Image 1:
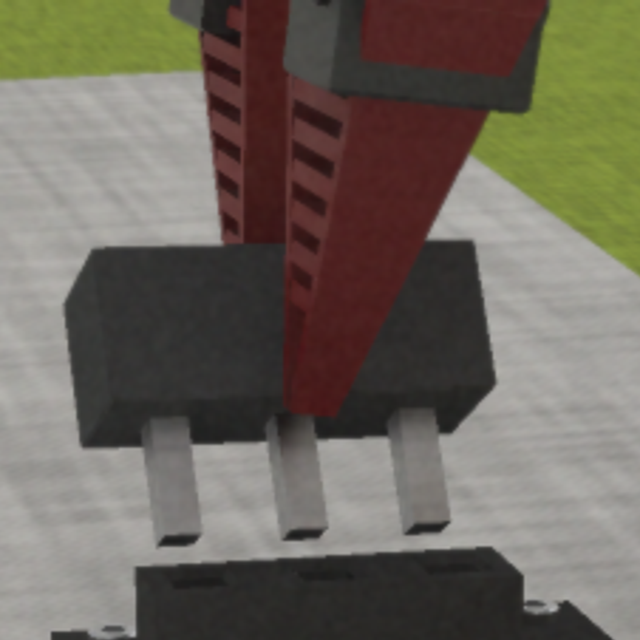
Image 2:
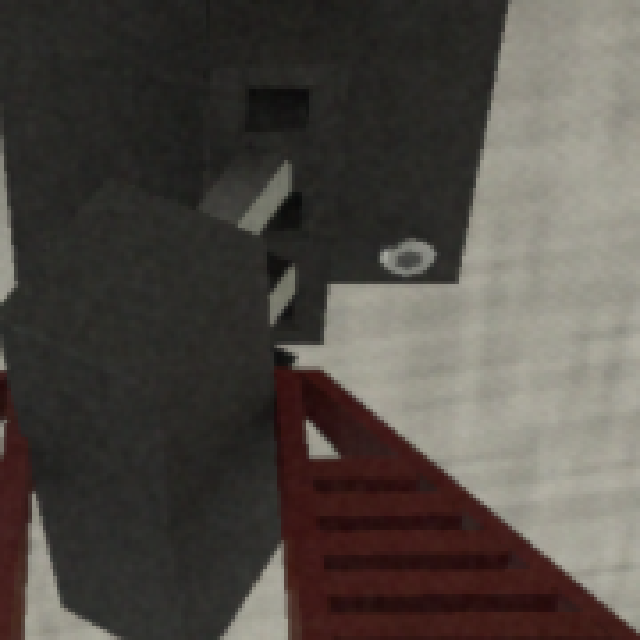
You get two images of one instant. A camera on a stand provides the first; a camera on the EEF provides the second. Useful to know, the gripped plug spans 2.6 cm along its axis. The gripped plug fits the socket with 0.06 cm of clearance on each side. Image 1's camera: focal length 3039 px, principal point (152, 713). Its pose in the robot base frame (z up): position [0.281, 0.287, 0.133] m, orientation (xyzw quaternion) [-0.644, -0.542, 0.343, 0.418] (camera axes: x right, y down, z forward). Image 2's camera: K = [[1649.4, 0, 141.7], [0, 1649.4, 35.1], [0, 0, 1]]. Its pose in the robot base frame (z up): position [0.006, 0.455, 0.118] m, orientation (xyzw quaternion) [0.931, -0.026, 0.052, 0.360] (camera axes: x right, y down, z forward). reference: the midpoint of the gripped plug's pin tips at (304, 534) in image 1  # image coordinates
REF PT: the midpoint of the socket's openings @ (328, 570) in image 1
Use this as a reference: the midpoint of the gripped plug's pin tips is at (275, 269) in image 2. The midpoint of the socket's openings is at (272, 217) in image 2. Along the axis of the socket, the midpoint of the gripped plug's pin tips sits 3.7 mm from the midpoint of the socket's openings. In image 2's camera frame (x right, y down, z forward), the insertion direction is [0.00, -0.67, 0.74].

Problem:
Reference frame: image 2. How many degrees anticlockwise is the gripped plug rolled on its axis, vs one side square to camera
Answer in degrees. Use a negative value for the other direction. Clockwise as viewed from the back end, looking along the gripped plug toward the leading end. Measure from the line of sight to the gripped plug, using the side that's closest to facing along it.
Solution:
24.7
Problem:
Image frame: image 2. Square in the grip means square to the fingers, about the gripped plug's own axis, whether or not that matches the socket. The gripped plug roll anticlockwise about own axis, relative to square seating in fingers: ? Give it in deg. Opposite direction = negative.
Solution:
5.6
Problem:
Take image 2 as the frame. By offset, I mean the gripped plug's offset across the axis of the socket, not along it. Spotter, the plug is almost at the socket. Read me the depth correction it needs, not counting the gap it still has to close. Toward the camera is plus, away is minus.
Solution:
+2 mm
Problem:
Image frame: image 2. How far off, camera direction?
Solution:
2 mm too far from the camera.
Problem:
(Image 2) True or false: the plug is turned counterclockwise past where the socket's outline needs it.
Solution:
True
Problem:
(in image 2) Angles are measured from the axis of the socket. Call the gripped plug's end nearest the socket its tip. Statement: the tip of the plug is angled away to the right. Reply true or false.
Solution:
true
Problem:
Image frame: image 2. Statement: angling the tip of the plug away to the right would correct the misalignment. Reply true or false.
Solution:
false
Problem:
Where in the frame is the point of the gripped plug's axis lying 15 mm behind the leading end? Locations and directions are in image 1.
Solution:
(282, 381)
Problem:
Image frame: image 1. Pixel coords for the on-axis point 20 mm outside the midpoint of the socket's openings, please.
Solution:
(330, 358)
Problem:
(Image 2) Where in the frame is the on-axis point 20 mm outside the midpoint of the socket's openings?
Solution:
(287, 420)
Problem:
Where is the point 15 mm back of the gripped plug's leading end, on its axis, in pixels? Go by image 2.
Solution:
(180, 400)
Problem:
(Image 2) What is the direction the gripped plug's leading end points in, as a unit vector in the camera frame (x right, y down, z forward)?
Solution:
[0.54, -0.59, 0.61]
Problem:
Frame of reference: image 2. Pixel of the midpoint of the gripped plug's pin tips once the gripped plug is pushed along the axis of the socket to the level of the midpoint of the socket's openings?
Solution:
(272, 235)
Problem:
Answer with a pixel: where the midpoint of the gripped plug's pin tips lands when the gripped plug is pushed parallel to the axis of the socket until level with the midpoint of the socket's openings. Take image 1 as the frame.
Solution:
(304, 572)
